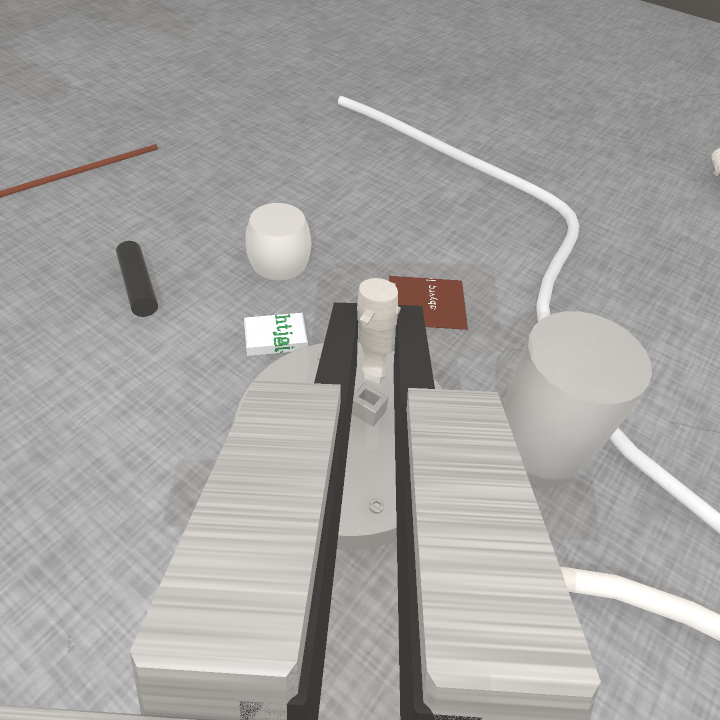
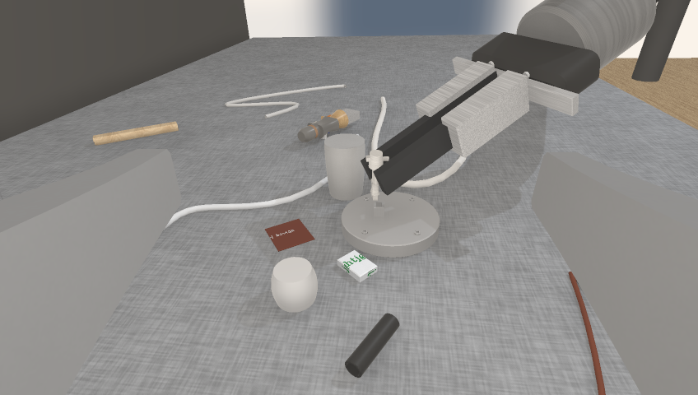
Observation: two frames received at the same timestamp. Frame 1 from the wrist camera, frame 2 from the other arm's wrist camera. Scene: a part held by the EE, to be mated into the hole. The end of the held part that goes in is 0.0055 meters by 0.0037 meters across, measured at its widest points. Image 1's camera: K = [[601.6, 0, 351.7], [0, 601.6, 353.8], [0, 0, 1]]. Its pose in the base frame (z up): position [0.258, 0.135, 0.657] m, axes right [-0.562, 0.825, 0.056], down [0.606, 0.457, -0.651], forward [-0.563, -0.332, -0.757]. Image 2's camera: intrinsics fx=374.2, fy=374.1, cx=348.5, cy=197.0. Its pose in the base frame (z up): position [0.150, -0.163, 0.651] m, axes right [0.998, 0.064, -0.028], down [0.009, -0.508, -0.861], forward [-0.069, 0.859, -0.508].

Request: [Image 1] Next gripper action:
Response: Tilt the part's top 3° right, pivoting on its bottom. Turn it 8° clockwise, as seen from its top. Shift the part 0.8 mm left and 3.3 mm towards the camera. Then push it straight in.
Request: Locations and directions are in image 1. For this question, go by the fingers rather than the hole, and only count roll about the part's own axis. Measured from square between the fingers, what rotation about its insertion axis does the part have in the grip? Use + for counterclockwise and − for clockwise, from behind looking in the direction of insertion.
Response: -23°
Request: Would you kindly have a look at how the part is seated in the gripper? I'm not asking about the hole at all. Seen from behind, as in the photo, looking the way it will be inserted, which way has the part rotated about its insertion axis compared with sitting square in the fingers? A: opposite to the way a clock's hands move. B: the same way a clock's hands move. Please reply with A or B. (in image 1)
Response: B
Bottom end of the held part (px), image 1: (374, 378)
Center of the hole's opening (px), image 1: (369, 396)
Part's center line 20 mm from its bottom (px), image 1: (376, 335)
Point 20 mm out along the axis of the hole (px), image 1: (374, 356)
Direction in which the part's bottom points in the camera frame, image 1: [0.00, 0.66, 0.75]
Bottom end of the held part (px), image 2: (374, 198)
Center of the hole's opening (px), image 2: (379, 204)
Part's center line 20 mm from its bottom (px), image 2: (375, 175)
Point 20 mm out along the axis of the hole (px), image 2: (379, 181)
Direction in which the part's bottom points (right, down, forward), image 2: [0.01, 0.83, 0.55]
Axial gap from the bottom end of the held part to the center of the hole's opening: 5.8 mm
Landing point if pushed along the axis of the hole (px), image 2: (374, 204)
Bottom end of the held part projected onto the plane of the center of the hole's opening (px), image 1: (373, 389)
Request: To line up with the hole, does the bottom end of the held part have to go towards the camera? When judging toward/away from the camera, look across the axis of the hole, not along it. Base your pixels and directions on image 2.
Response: No
